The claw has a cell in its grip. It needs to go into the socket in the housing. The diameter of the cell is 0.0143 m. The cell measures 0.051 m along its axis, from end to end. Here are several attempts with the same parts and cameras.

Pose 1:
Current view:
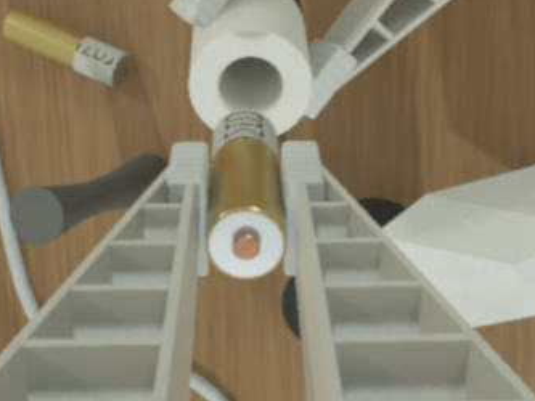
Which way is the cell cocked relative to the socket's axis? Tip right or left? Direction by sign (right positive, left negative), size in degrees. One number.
0
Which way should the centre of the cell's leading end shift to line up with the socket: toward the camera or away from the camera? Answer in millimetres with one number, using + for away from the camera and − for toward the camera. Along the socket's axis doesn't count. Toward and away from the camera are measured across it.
-1.1
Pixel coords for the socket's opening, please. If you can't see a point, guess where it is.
[250, 87]
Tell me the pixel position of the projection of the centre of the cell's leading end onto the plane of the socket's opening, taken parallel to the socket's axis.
[244, 91]

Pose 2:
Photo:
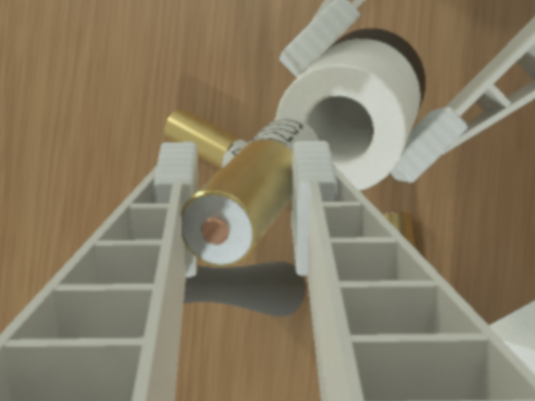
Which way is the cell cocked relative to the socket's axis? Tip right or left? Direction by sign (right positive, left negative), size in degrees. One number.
+2
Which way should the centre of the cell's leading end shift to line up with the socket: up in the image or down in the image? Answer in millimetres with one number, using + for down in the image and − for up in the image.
-2.6
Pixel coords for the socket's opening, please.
[339, 130]
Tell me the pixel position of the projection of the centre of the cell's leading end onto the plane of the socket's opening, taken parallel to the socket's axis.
[297, 138]

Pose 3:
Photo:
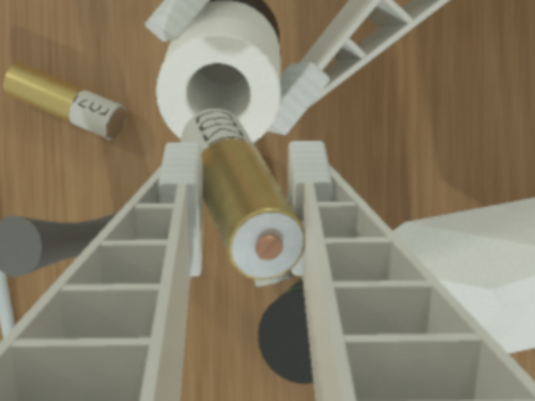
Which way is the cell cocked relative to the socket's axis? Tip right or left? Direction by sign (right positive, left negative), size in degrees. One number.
-15
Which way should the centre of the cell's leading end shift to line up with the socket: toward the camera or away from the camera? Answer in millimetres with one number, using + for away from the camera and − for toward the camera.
-2.1
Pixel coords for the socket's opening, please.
[218, 94]
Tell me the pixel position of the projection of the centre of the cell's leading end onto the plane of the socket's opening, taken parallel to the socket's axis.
[218, 103]

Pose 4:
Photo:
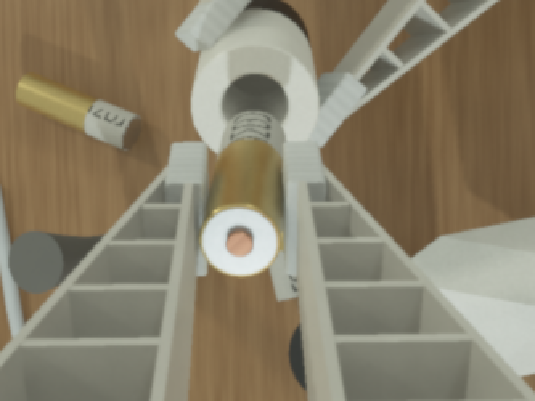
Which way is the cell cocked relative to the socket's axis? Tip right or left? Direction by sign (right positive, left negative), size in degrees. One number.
+2
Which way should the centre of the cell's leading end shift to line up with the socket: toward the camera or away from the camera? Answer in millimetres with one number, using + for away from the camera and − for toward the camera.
-3.2
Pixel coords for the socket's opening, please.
[255, 106]
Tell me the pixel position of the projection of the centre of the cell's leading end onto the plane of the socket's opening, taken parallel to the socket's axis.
[254, 119]

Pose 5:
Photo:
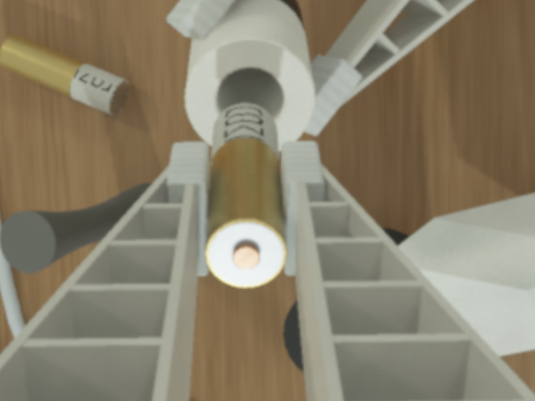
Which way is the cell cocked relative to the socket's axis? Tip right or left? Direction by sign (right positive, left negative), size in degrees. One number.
0
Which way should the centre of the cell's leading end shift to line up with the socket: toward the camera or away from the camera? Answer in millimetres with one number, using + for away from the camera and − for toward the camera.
-2.4
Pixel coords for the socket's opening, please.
[250, 100]
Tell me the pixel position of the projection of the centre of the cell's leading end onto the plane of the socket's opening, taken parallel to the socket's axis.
[244, 110]

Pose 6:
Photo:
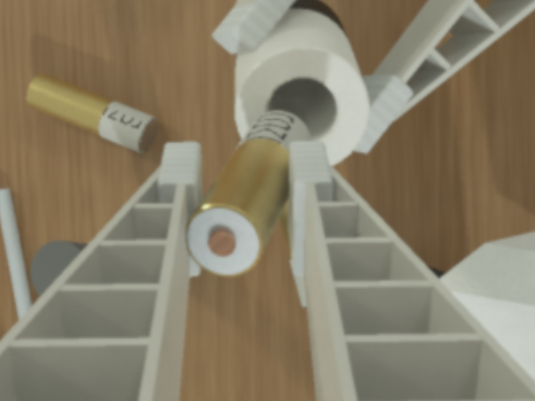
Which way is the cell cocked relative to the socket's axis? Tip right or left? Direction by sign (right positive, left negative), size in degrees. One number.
+13
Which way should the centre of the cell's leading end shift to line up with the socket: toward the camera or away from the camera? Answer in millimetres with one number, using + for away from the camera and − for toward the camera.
-4.4
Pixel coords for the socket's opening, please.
[302, 112]
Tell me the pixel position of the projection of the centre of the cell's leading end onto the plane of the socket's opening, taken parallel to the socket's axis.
[279, 134]

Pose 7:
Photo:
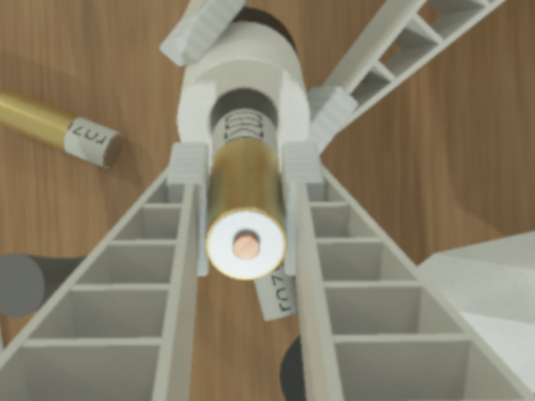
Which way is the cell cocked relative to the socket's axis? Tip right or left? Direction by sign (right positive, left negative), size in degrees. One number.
0
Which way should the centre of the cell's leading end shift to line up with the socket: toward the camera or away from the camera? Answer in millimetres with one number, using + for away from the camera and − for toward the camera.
-2.2
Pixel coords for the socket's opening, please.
[244, 122]
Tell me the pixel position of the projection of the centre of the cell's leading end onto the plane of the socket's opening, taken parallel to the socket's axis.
[244, 131]

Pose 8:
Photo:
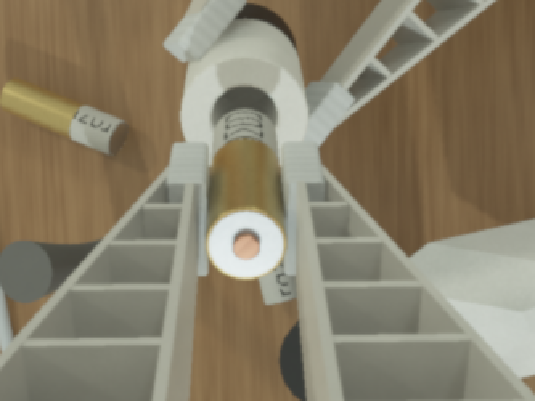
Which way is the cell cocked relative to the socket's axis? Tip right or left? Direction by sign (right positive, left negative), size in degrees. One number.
0
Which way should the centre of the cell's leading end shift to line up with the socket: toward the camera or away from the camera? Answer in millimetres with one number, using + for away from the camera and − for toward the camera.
0.0
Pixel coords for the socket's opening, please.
[244, 118]
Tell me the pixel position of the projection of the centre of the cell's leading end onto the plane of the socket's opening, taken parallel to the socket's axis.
[244, 118]
